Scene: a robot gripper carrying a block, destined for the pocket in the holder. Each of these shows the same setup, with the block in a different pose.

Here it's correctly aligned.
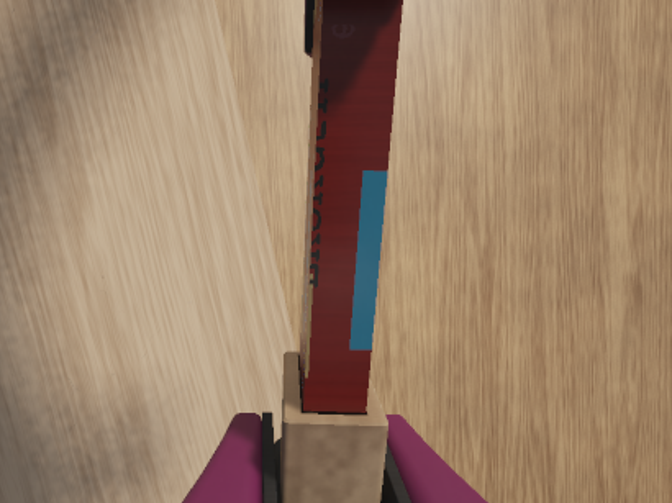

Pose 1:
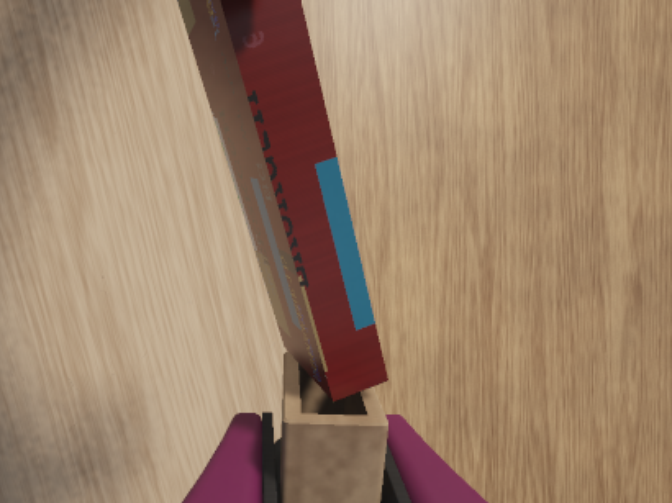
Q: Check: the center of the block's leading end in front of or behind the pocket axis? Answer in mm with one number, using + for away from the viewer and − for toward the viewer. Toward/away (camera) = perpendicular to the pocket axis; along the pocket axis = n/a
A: 3.6
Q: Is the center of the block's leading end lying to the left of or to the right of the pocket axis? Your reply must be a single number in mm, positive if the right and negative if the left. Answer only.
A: 0.1
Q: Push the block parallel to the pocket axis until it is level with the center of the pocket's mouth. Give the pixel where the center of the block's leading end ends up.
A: (329, 374)
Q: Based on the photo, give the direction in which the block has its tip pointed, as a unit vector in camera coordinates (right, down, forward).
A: [0.29, 0.87, 0.41]

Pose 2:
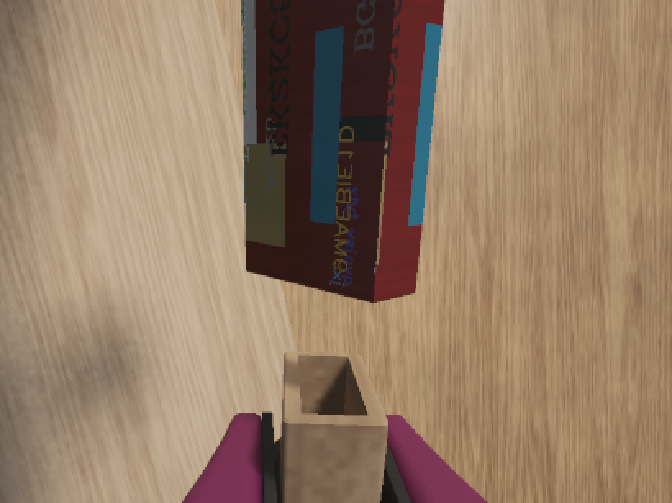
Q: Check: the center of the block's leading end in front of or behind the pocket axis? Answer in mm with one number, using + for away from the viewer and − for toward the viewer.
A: -1.1
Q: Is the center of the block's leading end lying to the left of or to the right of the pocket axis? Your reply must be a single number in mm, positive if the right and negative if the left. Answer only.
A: -1.7
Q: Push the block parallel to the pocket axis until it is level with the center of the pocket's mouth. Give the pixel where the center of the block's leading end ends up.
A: (317, 382)
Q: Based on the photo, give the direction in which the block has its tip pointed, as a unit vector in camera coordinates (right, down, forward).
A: [0.00, 0.92, 0.39]

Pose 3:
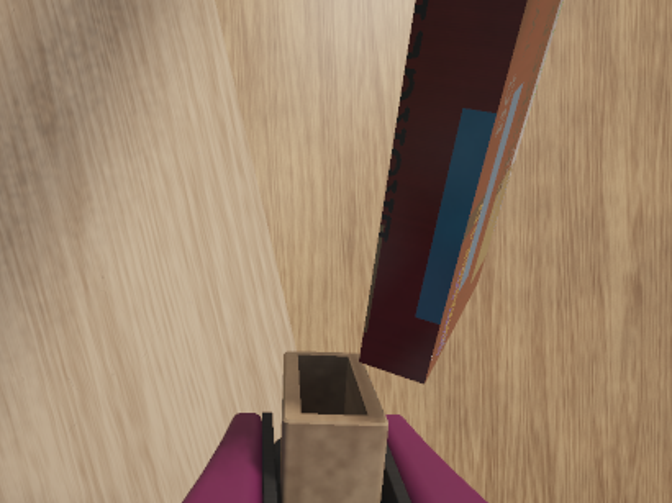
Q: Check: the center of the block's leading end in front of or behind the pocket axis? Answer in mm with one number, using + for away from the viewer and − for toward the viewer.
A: -5.2
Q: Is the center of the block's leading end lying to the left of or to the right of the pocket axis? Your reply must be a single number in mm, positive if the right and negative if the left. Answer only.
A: 14.4
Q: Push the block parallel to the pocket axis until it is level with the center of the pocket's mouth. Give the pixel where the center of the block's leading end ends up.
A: (413, 399)
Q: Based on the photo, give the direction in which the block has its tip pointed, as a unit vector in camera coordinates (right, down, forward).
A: [-0.01, 0.74, 0.67]

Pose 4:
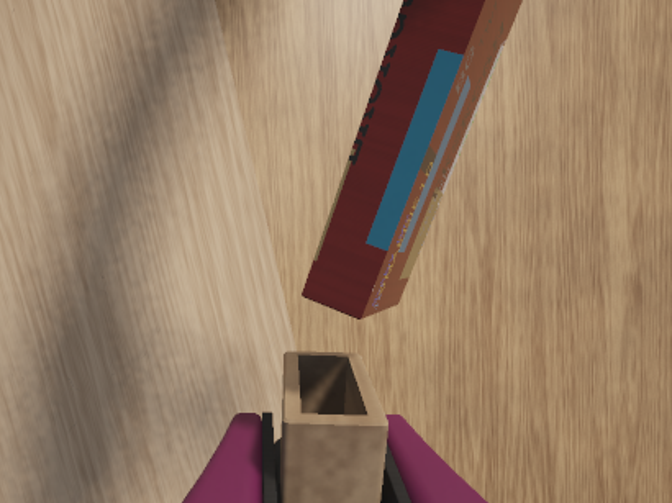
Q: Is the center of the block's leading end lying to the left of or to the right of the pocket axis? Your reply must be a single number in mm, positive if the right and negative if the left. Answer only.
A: 3.7
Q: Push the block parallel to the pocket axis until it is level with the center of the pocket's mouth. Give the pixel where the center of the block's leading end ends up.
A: (349, 382)
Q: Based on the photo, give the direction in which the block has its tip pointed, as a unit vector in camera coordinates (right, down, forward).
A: [-0.31, 0.89, 0.33]
